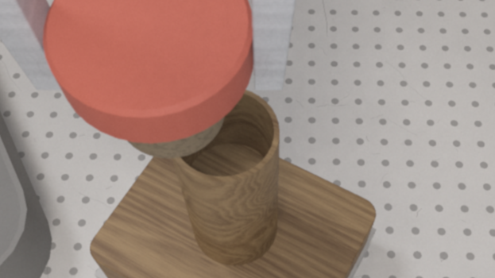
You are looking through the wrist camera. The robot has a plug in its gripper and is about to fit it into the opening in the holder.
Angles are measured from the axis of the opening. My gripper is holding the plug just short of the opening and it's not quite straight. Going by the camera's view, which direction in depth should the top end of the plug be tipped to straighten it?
Away from the camera
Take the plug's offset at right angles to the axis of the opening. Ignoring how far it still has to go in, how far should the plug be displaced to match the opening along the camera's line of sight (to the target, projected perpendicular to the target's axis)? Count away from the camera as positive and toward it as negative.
+10 mm
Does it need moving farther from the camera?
Yes.
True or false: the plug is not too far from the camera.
True
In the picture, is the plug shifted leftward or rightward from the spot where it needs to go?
It's shifted leftward.
